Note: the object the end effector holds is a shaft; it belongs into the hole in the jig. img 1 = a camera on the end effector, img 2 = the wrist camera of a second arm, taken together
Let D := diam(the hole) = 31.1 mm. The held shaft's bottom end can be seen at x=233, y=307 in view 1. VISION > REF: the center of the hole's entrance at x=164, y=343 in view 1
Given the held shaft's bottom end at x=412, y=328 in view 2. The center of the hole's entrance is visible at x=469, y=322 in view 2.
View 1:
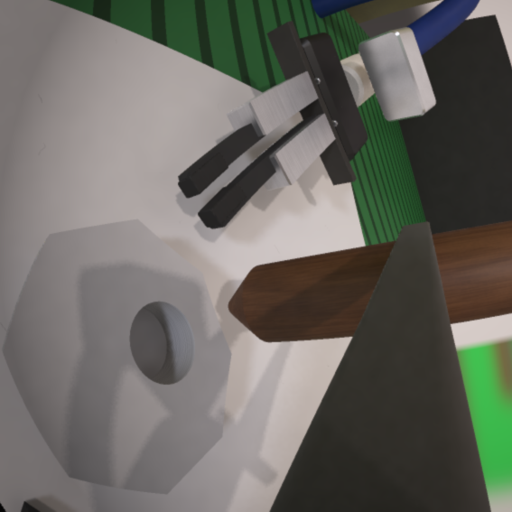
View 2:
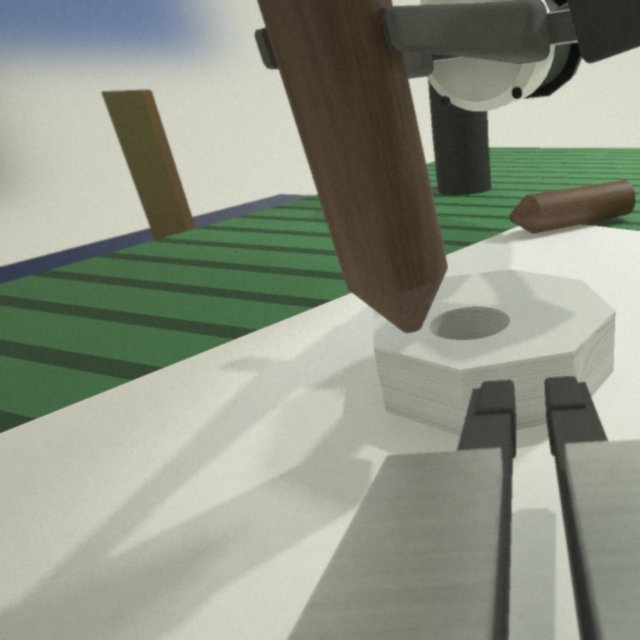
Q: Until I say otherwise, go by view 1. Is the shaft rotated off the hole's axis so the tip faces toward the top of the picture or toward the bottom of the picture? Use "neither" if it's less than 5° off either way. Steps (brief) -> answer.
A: Tip at x=233, y=307
50 mm back along its center line: x=338, y=294
If it were straight, that would be at x=332, y=290
The difference has a component of 5.0 px toward the bottom of the picture
At about 2.84 px/mm, that's 5.0 / 2.84 = 1.8 mm
Its rear end leans asin(1.8 / 50) = 2° that way, so its tip points toward the top of the picture
So: neither

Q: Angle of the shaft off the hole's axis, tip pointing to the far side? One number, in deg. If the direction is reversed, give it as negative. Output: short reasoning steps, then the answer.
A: If it were straight, the shaft would be seen about 44° from end-on
It's seen about 49° from end-on
Its rear end leans 49 - 44 = 5° to the far side, so its tip points to the near side
So: -5

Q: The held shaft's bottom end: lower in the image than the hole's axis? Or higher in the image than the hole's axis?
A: Higher

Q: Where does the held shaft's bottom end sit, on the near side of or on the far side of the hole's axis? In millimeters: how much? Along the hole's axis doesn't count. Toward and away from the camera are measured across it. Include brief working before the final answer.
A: View 1: tip at x=233, y=307, hole at x=164, y=343
View 2: tip at x=412, y=328, hole at x=469, y=322
Let g be the gap along the axis, d the offset away from view 1's camera, and s the offset downward in view 1
s ≈ -11.3 mm
In view 1 it looks 31.5 mm out along the axis: 0.5 g + 0.86 d + 0.07 s = 31.5
In view 2 it looks -0.3 mm out along the axis: 0.91 g - 0.23 d + 0.33 s = -0.3
Solving: g = 11.6 mm, d = 30.8 mm
So: Far side, 30.8 mm
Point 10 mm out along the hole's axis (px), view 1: x=177, y=342
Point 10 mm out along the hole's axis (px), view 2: x=467, y=298
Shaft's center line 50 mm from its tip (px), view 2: x=370, y=170
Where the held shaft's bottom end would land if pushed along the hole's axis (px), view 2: x=416, y=359
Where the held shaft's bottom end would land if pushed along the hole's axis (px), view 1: x=216, y=309
